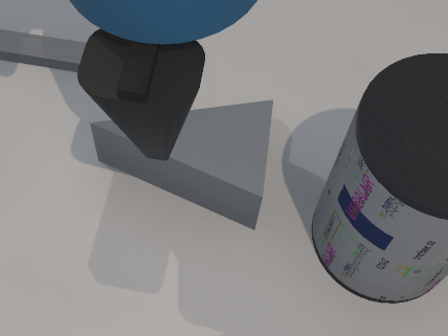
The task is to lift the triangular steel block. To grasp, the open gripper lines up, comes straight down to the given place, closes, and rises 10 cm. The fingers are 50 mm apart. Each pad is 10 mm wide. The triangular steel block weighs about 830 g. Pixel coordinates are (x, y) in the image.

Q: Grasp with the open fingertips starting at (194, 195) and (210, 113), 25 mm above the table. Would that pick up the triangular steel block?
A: Yes.
